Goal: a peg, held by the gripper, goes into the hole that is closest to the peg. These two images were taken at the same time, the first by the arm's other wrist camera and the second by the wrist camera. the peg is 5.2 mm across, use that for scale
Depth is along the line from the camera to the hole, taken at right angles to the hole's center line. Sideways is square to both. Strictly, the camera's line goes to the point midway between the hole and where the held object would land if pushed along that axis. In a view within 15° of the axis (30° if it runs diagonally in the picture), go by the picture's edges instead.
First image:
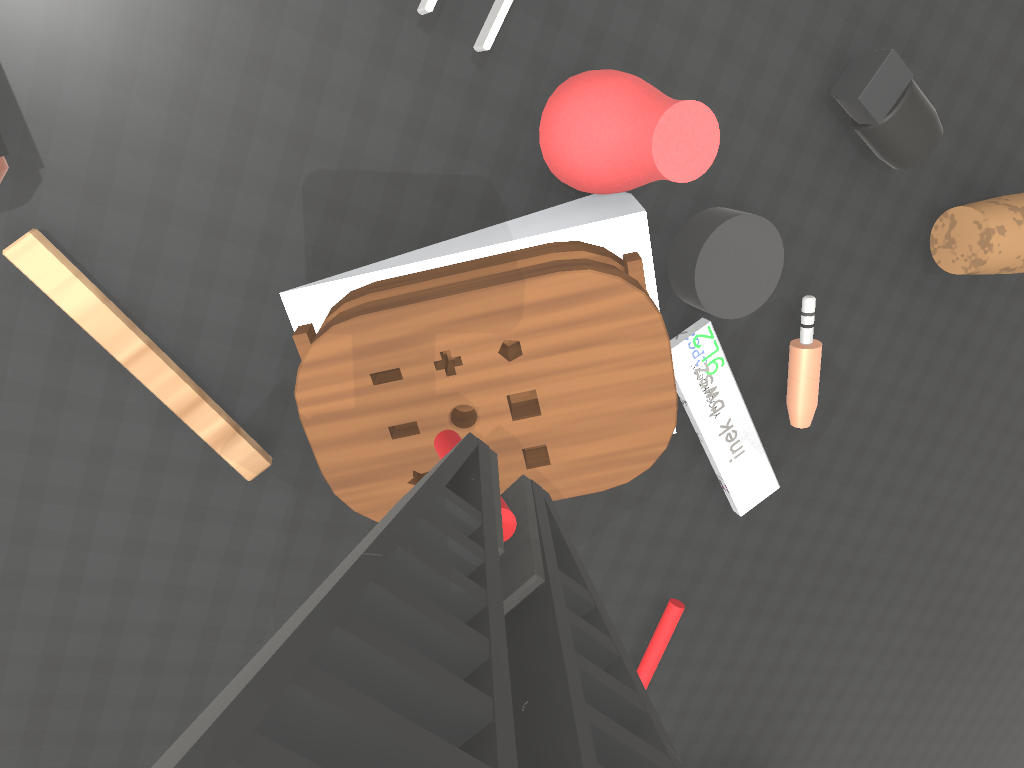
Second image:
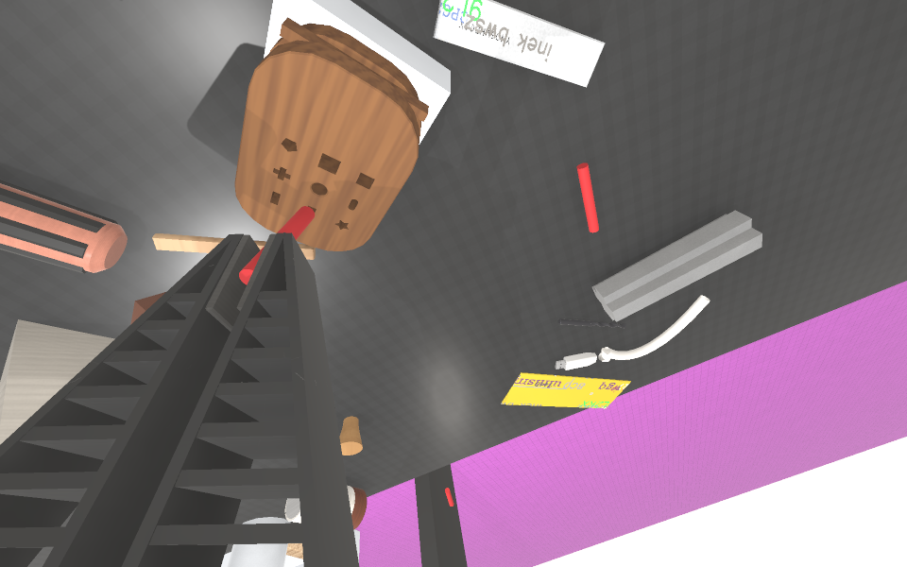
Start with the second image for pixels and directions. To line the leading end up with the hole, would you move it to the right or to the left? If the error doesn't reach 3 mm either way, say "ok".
ok

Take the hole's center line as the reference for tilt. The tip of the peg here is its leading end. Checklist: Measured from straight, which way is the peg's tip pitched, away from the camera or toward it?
The tip is pitched 16° away from the camera.

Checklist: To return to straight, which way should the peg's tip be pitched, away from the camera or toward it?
The tip should be pitched 16° toward the camera.
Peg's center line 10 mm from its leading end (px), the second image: [295, 226]
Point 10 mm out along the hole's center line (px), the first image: [462, 443]
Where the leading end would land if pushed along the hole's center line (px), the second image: [314, 193]
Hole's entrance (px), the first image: [463, 418]
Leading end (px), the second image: [307, 213]
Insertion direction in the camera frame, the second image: [0.00, -0.81, 0.59]
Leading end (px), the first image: [447, 442]
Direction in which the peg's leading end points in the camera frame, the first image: [-0.26, -0.21, 0.94]
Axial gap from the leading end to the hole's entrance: 10.3 mm

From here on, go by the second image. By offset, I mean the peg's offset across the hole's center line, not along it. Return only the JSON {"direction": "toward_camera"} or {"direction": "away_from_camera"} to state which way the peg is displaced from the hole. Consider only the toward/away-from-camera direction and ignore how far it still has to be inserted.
{"direction": "away_from_camera"}
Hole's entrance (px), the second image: [319, 190]

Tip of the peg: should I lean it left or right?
Left.
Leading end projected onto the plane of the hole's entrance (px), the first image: [450, 416]
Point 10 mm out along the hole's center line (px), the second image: [312, 208]

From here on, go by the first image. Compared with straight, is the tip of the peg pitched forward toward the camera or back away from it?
The tip is pitched back away from the camera.

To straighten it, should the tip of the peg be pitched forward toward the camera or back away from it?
The tip should be pitched forward toward the camera.
